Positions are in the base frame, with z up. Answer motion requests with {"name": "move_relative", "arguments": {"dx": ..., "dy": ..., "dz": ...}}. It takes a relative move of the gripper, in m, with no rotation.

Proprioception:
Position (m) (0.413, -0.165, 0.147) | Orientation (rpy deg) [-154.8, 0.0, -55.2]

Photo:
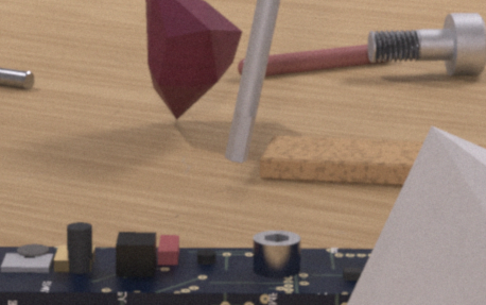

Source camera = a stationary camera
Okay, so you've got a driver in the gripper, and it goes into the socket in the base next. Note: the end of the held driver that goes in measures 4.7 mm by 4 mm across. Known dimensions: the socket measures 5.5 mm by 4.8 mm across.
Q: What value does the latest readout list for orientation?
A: [-154.8, 0.0, -55.2]
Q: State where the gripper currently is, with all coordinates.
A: (0.413, -0.165, 0.147)
